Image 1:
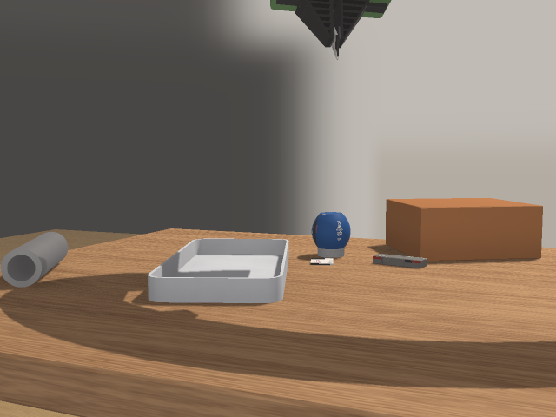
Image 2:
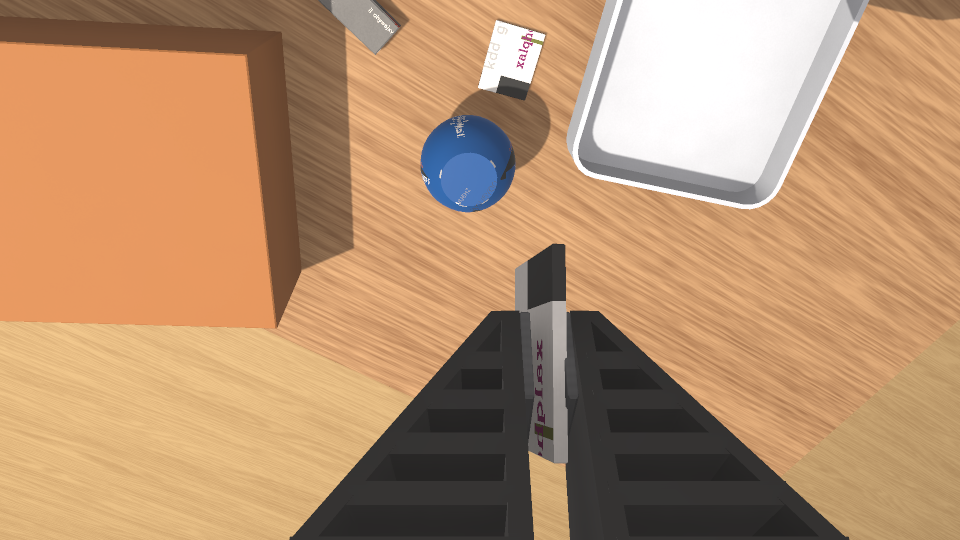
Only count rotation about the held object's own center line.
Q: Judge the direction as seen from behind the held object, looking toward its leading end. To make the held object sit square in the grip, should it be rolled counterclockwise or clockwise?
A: Counterclockwise
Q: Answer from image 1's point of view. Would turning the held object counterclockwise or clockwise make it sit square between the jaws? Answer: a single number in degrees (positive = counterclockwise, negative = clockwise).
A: -10
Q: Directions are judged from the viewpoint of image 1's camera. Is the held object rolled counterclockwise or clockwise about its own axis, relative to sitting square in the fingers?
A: Counterclockwise
